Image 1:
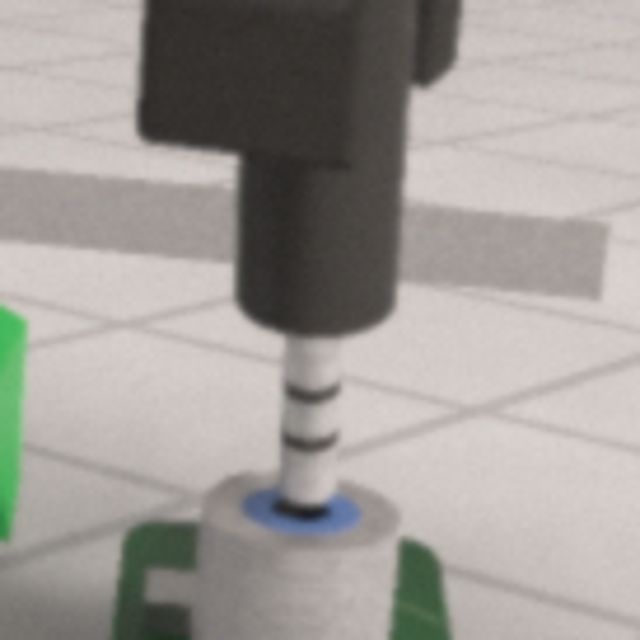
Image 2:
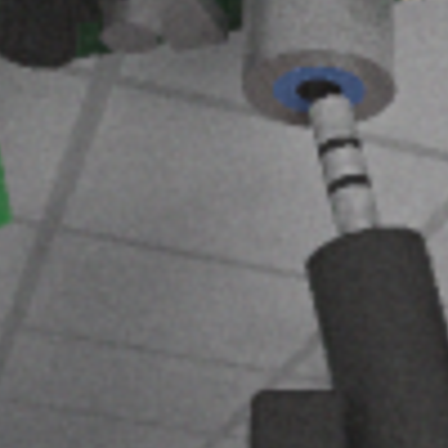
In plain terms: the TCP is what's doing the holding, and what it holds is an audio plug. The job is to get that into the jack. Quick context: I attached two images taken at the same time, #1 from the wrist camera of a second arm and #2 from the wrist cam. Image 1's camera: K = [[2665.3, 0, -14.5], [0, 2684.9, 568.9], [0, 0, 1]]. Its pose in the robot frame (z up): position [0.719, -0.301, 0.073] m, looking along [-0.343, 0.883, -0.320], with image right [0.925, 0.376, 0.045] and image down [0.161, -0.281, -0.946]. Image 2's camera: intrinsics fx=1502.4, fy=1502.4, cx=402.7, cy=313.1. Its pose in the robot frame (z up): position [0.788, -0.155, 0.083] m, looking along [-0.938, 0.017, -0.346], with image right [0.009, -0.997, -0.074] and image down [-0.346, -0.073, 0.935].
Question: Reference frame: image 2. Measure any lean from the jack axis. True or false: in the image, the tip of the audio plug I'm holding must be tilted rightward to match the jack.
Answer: True
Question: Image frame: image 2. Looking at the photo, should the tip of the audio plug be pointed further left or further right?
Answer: It should be pointed further right.
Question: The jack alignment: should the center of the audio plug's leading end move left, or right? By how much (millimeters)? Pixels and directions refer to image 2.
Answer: left, 1 mm
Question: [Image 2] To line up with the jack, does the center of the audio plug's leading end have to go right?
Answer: no
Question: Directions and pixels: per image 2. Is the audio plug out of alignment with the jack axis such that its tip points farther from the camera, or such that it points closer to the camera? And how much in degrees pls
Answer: farther, 1°
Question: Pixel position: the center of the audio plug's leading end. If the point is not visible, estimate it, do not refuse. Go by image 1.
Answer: (306, 494)
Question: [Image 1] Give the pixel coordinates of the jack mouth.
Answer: (300, 510)
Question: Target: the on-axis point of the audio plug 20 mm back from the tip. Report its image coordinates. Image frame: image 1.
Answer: (319, 206)
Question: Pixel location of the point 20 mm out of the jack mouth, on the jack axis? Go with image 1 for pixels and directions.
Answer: (328, 200)
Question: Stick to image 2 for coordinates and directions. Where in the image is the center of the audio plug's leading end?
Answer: (328, 102)
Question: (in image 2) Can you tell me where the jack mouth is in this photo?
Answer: (319, 90)
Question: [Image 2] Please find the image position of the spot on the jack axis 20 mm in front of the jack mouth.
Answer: (318, 317)
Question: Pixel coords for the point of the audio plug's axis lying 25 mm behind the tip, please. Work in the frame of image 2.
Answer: (397, 385)
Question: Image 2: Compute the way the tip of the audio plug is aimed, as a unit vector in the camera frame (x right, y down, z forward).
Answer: [-0.23, -0.90, 0.37]
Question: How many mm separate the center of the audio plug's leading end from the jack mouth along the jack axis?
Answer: 1 mm
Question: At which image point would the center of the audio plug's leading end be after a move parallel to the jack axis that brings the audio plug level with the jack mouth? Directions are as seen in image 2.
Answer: (328, 87)
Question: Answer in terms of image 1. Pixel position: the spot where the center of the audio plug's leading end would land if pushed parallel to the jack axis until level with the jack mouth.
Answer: (304, 516)
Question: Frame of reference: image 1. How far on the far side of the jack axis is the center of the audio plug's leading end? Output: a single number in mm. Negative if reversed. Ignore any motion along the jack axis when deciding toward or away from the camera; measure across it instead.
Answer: -1
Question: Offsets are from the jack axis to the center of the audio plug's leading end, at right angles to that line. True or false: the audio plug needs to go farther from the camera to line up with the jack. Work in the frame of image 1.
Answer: True
